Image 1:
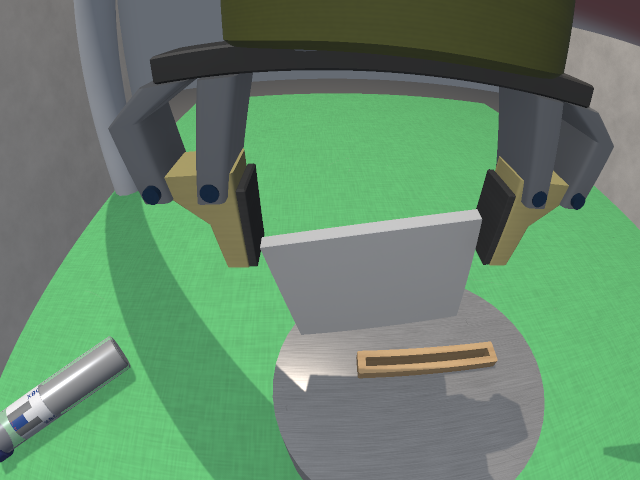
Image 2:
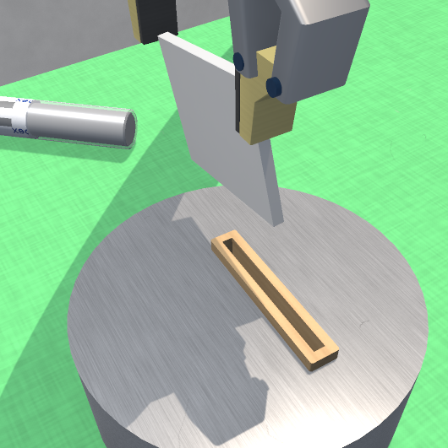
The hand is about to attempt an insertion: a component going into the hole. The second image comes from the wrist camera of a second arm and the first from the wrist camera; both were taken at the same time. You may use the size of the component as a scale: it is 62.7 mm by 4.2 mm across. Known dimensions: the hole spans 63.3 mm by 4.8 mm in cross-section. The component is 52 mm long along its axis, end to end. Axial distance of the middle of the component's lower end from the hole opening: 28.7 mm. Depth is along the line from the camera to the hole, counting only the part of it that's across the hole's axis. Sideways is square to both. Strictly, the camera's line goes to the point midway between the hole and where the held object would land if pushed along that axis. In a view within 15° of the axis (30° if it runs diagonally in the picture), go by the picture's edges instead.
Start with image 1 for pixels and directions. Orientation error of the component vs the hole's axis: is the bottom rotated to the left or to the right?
right
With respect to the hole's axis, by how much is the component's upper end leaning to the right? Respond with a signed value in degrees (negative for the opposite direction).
-6
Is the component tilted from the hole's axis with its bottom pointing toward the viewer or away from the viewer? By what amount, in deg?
away, 10°
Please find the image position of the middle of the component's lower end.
(378, 322)
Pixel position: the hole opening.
(431, 357)
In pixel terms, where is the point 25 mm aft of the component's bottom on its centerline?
(376, 286)
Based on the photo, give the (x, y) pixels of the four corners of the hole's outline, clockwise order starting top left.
(365, 357), (487, 347), (489, 355), (366, 366)
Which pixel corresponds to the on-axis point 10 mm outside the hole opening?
(436, 346)
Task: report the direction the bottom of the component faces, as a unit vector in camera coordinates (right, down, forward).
[0.17, 0.69, 0.71]
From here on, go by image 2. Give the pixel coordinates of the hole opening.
(269, 289)
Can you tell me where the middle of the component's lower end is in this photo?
(232, 187)
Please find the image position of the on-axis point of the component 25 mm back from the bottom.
(219, 128)
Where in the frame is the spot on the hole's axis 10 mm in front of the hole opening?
(270, 271)
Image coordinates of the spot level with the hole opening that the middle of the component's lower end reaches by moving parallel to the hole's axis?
(233, 241)
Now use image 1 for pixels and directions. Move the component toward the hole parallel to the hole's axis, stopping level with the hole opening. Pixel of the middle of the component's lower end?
(370, 358)
